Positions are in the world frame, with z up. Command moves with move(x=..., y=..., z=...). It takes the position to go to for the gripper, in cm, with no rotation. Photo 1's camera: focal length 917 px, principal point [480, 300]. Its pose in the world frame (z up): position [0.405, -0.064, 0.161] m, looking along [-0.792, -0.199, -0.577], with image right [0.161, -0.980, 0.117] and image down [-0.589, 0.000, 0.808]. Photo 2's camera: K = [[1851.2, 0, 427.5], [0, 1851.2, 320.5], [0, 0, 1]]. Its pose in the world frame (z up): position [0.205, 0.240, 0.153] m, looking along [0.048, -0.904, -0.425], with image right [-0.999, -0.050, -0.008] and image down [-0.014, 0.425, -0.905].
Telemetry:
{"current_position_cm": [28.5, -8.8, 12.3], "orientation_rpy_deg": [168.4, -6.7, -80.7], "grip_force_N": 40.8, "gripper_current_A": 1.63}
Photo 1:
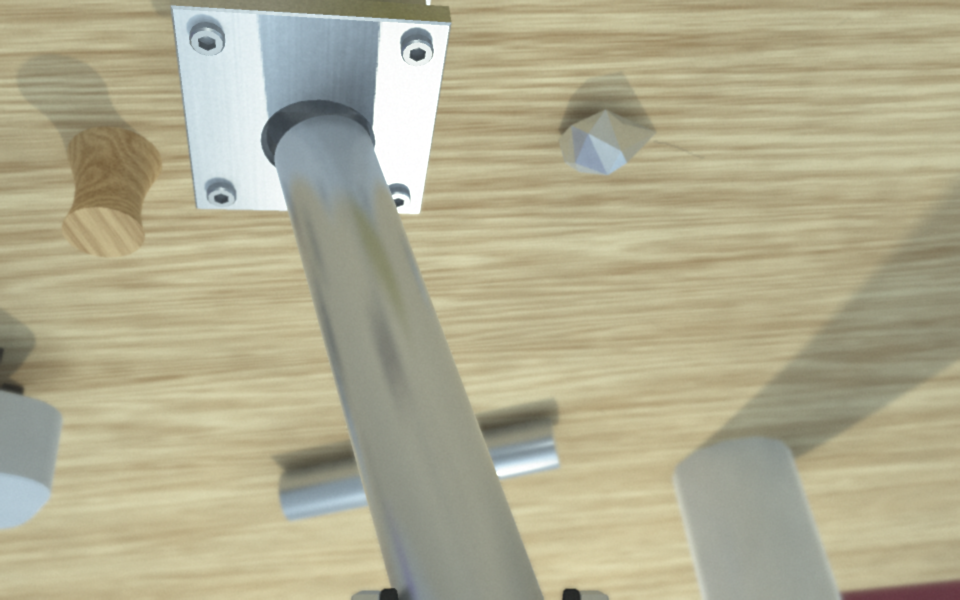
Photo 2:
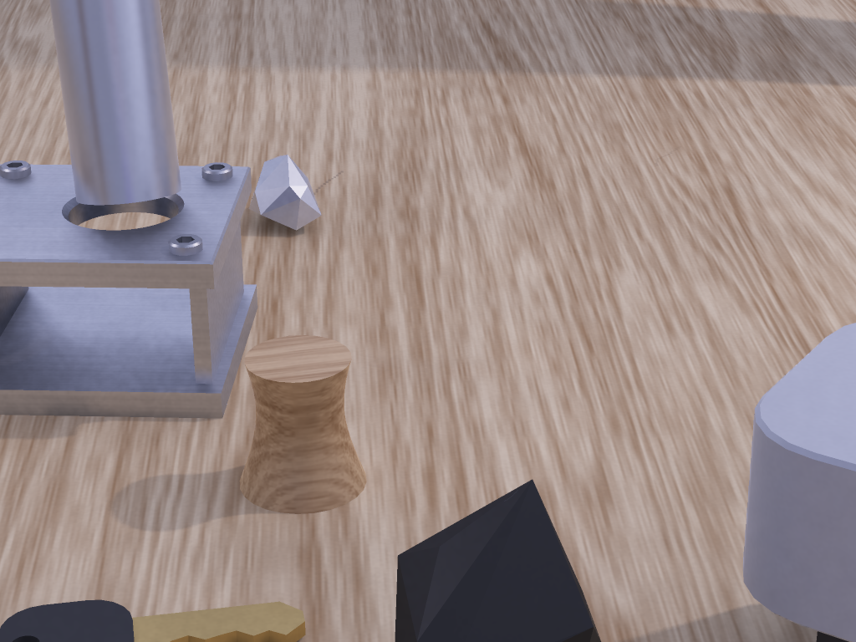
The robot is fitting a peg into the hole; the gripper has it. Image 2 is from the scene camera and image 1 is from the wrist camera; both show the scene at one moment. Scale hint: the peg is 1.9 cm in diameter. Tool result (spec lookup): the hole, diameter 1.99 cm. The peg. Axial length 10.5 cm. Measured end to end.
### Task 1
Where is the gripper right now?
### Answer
[28.5, -8.8, 12.3]
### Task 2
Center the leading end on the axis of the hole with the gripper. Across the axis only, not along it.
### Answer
move(x=28.6, y=-8.7, z=12.3)
